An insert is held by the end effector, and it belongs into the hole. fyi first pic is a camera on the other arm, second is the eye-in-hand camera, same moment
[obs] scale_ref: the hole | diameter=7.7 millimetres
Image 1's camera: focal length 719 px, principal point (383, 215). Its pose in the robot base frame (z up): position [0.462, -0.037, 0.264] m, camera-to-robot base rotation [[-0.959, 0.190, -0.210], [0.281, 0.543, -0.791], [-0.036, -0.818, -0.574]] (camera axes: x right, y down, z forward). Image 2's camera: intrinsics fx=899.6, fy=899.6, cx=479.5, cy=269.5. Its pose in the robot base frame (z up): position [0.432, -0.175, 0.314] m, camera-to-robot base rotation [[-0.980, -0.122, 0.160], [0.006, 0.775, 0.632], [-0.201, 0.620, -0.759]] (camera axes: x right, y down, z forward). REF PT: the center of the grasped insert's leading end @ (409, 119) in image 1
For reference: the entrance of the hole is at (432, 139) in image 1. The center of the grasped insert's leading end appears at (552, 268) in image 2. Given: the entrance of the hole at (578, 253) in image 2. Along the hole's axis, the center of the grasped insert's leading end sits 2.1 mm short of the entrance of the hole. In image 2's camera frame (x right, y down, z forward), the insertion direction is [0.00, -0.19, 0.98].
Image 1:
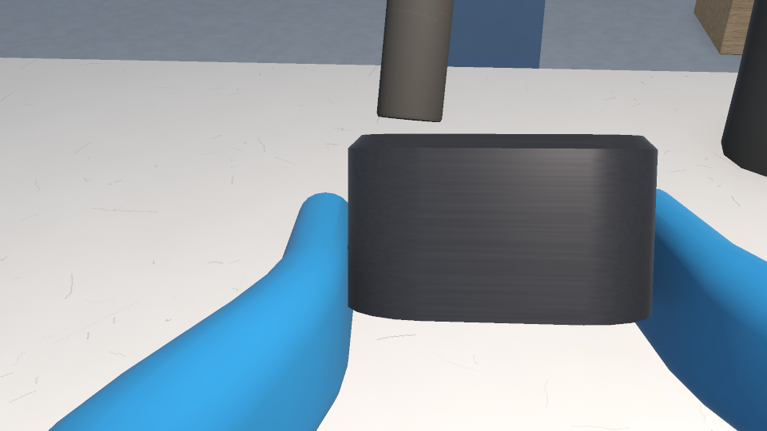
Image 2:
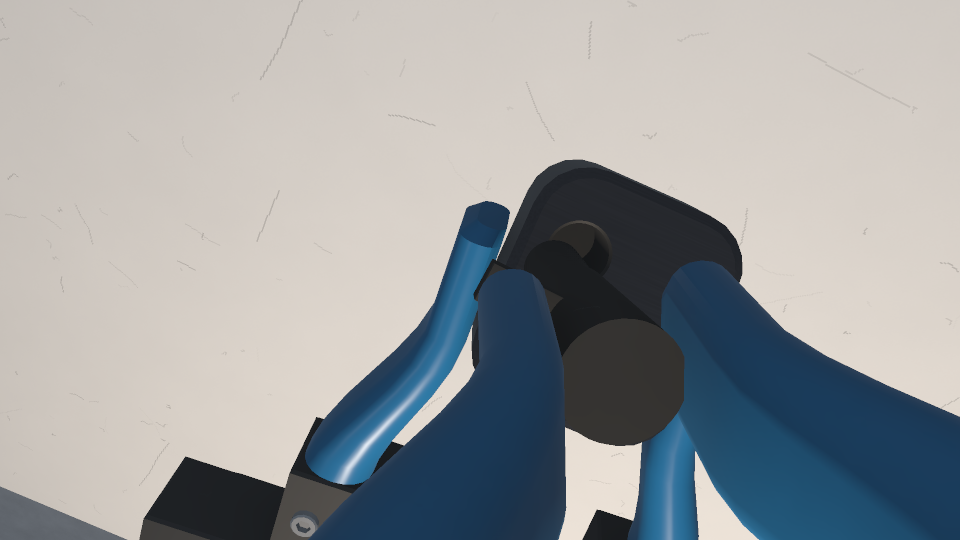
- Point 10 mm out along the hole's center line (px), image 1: (433, 51)
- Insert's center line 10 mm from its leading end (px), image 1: (417, 27)
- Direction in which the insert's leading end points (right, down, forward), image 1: [-0.09, 0.99, 0.12]
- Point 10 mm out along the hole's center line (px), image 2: (588, 268)
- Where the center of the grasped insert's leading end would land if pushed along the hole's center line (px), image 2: (551, 265)
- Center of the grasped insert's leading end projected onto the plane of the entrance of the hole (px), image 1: (408, 138)
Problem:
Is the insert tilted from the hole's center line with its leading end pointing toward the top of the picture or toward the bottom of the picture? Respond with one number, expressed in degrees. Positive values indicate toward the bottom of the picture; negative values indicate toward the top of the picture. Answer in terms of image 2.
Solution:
-3.4
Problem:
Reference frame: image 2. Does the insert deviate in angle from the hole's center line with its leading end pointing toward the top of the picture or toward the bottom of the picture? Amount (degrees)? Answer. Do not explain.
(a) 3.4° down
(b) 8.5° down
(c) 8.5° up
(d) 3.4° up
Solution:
d
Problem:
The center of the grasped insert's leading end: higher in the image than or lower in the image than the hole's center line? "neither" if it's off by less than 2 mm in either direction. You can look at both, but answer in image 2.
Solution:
neither
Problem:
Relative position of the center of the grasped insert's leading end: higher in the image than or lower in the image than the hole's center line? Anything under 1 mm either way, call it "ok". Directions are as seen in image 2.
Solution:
Lower
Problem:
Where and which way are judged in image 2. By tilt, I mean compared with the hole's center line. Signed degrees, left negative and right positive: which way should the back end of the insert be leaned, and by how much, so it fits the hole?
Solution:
-4.0°
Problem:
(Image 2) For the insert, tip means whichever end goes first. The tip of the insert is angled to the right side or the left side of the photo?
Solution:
It is angled to the left side.
